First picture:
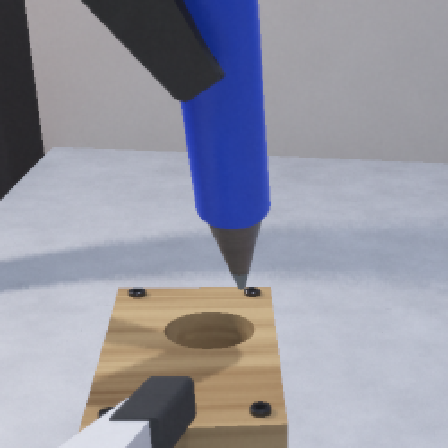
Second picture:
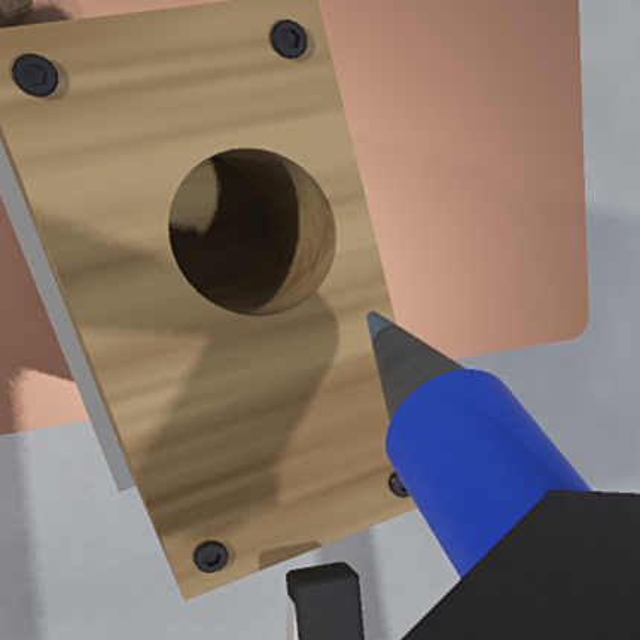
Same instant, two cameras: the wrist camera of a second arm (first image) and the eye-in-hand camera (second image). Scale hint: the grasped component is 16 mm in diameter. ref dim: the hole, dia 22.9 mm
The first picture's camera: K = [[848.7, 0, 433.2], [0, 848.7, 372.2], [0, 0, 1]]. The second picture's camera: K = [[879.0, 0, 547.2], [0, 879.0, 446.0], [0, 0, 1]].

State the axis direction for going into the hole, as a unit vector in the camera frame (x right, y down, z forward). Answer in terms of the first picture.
[-0.08, 0.88, 0.46]

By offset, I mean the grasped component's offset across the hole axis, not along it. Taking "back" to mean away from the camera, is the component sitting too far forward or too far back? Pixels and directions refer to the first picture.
too far forward

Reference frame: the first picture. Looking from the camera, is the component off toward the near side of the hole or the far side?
Near side

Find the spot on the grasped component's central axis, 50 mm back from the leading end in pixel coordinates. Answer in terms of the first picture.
(223, 106)

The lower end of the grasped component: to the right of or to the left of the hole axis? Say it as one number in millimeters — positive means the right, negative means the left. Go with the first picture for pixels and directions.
8

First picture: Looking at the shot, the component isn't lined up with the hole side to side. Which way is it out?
Right

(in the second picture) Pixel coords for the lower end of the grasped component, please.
(372, 316)

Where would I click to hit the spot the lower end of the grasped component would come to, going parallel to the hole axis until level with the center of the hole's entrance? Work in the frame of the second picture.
(333, 302)

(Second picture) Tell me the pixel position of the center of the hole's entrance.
(256, 234)

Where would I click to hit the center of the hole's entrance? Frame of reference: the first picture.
(210, 329)

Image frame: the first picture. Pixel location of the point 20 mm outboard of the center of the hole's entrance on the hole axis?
(207, 257)

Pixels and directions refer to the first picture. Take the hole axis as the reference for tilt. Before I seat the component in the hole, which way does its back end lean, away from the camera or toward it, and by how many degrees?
Toward the camera, by 23 degrees.

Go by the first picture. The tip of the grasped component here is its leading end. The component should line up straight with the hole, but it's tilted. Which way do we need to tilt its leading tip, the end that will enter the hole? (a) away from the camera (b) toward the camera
b

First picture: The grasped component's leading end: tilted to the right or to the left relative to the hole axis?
Right

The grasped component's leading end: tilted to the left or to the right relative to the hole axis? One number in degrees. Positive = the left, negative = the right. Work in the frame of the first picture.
-4

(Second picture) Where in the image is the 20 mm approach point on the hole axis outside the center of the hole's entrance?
(295, 242)

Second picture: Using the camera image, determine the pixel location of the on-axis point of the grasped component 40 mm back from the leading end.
(509, 509)

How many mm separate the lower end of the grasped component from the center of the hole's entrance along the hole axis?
17 mm

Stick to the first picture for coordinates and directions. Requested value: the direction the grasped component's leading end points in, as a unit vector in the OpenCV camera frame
[-0.10, 0.63, 0.77]

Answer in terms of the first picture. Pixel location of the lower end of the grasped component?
(241, 287)

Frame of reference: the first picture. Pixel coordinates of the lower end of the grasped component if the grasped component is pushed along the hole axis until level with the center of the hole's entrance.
(243, 349)
